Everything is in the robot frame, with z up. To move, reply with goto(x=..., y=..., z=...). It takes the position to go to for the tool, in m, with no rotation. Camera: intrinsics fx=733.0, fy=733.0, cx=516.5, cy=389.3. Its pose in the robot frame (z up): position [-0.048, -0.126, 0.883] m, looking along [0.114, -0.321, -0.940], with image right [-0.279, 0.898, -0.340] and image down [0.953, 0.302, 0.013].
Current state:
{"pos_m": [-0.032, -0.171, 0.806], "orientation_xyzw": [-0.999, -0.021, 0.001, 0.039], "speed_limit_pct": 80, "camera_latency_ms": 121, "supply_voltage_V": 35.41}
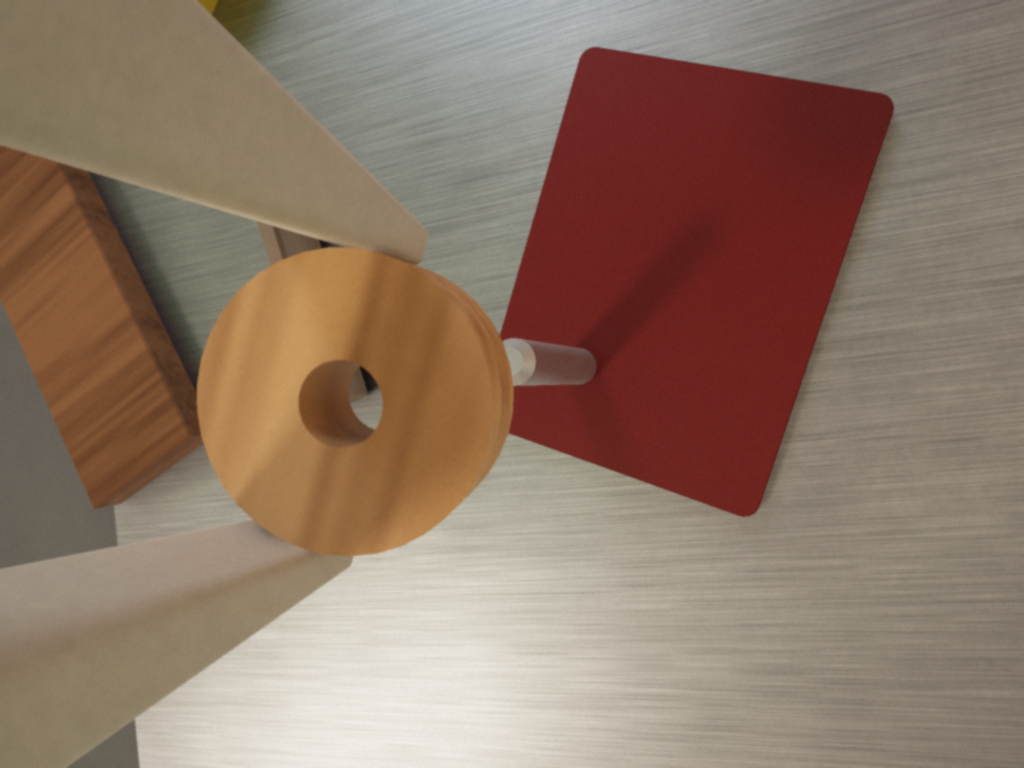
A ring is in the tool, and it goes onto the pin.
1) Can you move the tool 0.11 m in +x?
goto(x=0.078, y=-0.171, z=0.806)
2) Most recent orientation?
[-0.999, -0.021, 0.001, 0.039]
